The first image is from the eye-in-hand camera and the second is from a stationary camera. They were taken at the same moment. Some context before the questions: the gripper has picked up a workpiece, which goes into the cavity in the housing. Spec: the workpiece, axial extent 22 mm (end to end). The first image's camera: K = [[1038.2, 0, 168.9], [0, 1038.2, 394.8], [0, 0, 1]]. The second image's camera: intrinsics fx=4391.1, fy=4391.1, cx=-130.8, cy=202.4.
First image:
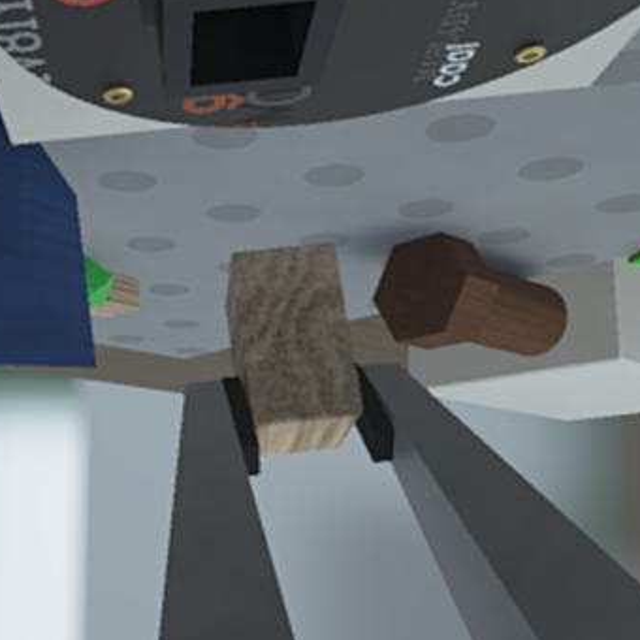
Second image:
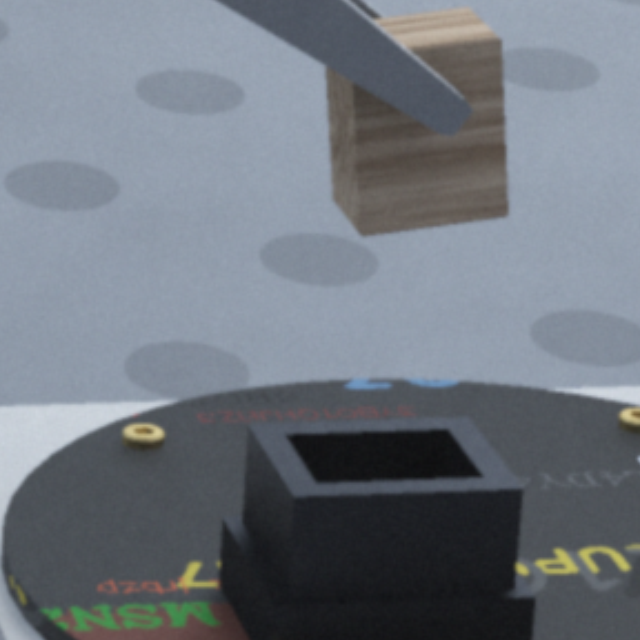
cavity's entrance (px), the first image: (249, 46)
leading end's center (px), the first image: (276, 274)
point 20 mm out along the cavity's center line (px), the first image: (267, 188)
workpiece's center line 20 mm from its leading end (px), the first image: (298, 420)
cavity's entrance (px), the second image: (383, 455)
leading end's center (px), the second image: (420, 210)
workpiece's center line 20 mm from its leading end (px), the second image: (412, 48)
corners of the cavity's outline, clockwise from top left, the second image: (284, 434), (448, 428), (484, 477), (316, 483)
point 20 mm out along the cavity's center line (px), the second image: (394, 299)
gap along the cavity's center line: 31.1 mm
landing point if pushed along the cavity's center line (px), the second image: (402, 454)
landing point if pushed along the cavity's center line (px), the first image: (248, 55)
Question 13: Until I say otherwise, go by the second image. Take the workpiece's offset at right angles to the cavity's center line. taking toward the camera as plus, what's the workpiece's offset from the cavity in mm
-0.7 mm
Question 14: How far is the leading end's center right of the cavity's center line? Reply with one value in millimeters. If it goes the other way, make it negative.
2.2
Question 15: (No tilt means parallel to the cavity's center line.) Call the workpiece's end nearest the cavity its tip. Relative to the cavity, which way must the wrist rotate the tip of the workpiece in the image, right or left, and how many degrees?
Left, 6 degrees
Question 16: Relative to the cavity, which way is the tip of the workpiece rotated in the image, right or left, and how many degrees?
Right, 6 degrees
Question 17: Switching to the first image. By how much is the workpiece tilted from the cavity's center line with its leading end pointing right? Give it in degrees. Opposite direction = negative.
-1
